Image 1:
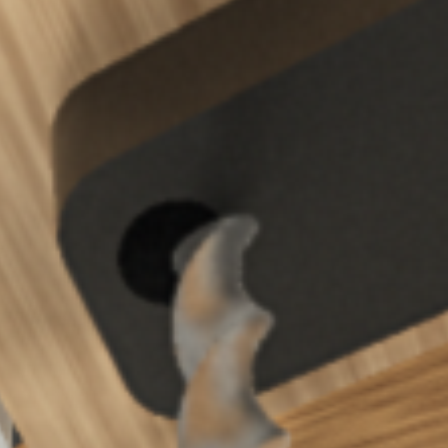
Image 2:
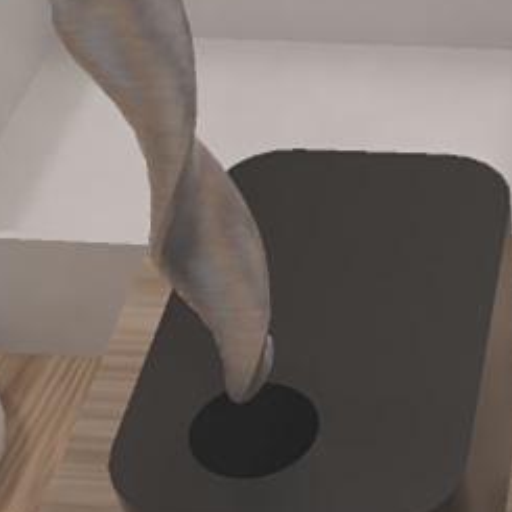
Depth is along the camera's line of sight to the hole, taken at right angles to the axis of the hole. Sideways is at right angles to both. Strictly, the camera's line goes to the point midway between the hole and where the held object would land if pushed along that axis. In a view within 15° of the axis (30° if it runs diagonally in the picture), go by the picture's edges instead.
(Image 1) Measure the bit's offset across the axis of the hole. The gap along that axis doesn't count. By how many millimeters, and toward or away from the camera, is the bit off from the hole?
2 mm toward the camera.

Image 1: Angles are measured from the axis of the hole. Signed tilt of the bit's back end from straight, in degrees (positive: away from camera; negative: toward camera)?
-2°

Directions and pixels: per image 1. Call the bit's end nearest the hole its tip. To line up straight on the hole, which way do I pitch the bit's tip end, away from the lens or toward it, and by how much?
Toward the lens, 2°

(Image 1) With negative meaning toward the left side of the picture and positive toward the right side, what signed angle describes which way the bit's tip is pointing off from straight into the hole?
+3°

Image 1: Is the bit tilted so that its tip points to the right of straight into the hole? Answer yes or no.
yes

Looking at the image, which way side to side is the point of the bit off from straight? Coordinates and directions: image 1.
Right

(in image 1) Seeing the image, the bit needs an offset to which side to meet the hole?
The left

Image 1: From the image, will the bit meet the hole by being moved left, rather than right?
Yes
